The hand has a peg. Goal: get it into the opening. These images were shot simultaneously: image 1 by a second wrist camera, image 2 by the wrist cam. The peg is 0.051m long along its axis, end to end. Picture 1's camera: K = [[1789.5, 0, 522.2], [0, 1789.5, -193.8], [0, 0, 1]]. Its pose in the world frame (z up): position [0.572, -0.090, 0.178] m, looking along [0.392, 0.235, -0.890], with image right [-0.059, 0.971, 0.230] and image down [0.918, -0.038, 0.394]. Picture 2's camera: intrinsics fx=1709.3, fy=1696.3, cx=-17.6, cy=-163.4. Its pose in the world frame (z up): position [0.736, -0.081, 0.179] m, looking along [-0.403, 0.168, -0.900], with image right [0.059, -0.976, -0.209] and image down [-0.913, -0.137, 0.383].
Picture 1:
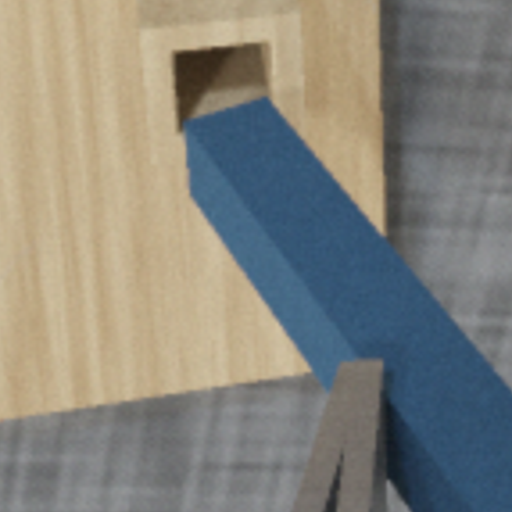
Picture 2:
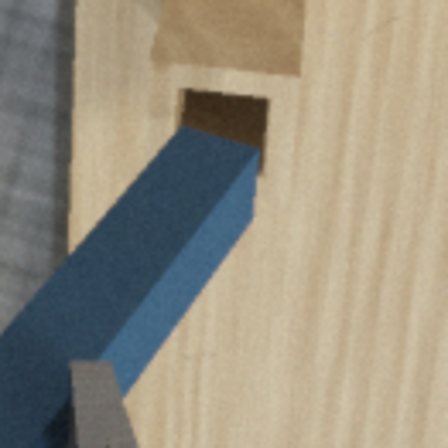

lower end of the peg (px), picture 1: [228, 145]
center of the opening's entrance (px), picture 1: [225, 89]
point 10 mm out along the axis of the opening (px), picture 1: [235, 158]
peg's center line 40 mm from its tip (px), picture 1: [477, 472]
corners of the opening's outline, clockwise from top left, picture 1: [172, 53], [271, 42], [276, 124], [179, 136]
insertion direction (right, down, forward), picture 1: [-0.23, -0.39, 0.89]
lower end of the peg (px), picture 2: [217, 172]
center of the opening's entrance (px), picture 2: [219, 132]
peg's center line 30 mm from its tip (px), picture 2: [51, 382]
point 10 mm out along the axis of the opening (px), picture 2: [209, 197]
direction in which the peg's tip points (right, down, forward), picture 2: [0.49, -0.33, 0.80]
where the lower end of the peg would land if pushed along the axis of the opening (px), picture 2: [224, 126]
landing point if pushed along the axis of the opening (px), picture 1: [220, 96]
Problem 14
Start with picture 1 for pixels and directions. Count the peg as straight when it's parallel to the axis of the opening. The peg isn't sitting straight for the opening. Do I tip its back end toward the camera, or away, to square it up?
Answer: Toward
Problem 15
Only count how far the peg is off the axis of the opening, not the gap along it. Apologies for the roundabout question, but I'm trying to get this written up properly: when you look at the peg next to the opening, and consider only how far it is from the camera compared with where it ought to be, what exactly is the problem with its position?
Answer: It's too far from the camera
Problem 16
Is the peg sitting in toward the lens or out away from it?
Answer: out
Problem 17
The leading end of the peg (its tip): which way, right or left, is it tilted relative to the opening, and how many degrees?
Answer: Left, 17.5°
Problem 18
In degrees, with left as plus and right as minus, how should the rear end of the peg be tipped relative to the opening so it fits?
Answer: +17.5°
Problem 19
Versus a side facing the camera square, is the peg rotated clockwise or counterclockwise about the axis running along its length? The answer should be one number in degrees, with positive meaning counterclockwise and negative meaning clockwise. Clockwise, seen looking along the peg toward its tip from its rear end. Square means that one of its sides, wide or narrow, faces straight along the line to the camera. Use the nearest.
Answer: -26.6
